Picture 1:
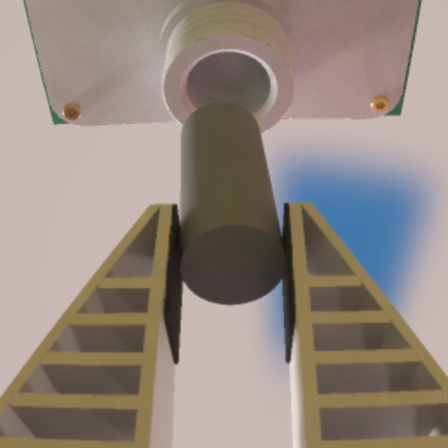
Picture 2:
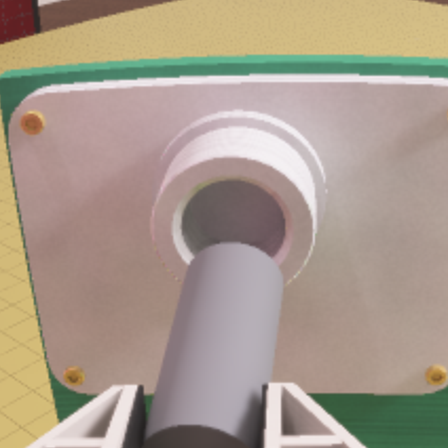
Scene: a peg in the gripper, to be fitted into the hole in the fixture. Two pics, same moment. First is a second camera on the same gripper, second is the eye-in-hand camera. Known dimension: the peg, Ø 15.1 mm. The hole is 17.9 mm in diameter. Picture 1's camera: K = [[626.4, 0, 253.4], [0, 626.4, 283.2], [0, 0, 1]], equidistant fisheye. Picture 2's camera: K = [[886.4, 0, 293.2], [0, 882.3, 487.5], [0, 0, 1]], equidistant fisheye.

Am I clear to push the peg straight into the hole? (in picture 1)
Not yet. Tilt the peg's tail end 3.1° left and 9.4° away from the camera, pivoting on its leading end. Move the peg 1.5 mm right. Then push it straight in.
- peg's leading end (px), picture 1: [220, 137]
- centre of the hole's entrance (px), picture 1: [228, 90]
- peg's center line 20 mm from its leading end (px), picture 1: [226, 197]
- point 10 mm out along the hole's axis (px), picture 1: [228, 119]
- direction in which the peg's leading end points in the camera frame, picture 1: [-0.09, -0.68, 0.73]
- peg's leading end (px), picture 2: [234, 282]
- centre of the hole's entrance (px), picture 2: [232, 231]
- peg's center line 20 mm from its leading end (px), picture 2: [216, 371]
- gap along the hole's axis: 16.9 mm
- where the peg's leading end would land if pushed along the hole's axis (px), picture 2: [241, 235]
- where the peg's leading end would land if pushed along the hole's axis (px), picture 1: [221, 87]

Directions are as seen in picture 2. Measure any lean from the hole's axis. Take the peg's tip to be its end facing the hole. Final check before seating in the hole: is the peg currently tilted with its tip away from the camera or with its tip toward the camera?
It is tilted with its tip 9.7° toward the camera.
